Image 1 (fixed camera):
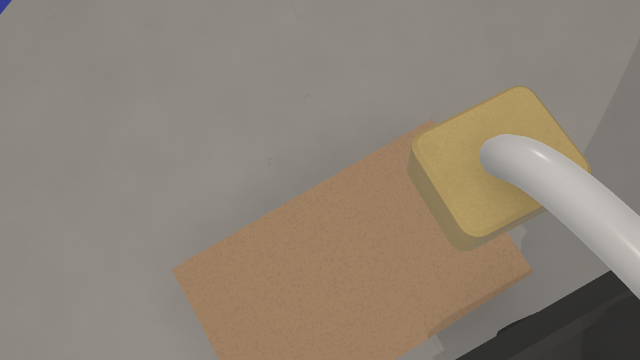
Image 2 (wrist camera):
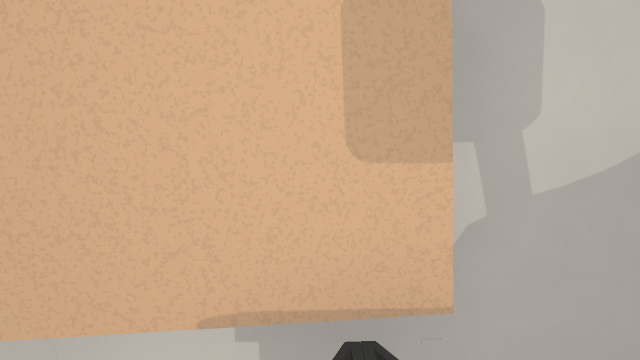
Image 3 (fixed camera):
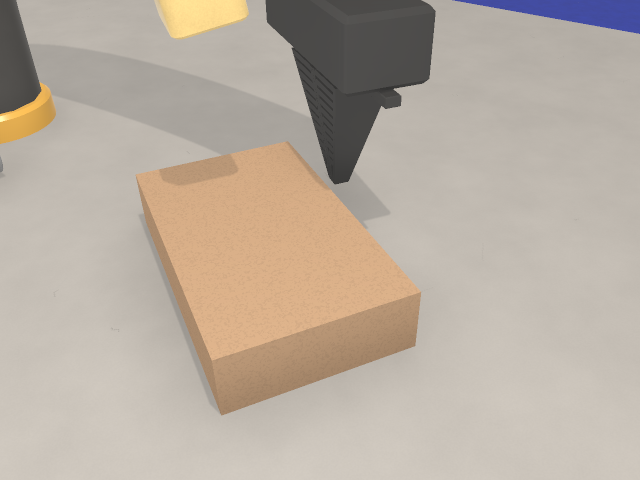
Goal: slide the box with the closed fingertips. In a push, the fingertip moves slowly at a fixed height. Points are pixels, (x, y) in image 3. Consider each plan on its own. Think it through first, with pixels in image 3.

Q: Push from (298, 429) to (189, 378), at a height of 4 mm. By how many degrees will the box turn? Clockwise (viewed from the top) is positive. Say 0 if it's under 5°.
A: Center of mass: (261, 251)
Looking along the push, its line passes 79 mm left of the center of mass.
Pushing on the left turns it clockwise.
Answer: 21

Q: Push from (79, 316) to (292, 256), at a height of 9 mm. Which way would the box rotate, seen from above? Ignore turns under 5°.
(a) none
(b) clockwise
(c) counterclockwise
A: Center of mass: (261, 251)
Looking along the push, its line passes 1 mm right of the center of mass.
That leaves almost no lever to turn it.
Answer: a

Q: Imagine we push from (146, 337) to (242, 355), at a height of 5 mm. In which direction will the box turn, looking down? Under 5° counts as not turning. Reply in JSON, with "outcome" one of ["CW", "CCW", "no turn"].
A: Center of mass: (261, 251)
Looking along the push, its line passes 62 mm right of the center of mass.
Pushing on the right turns it counterclockwise.
Answer: {"outcome": "CCW"}

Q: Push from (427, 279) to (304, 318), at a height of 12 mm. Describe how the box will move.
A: Center of mass: (261, 251)
Looking along the push, its line passes 52 mm left of the center of mass.
Pushing on the left turns it clockwise.
Answer: It slides, and turns clockwise by about 25° (seen from above).

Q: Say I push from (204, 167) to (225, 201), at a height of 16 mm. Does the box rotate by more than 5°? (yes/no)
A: Center of mass: (261, 251)
Looking along the push, its line passes 2 mm right of the center of mass.
That leaves almost no lever to turn it.
Answer: no
